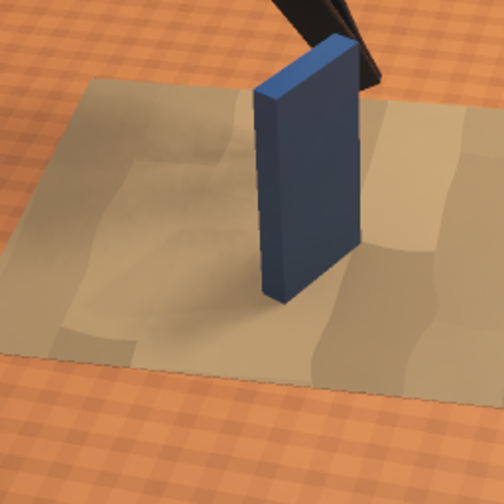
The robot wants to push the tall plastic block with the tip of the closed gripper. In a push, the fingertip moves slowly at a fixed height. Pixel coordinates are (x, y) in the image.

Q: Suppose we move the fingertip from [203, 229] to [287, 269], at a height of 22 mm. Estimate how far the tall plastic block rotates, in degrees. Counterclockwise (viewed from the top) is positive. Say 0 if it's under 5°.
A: 32
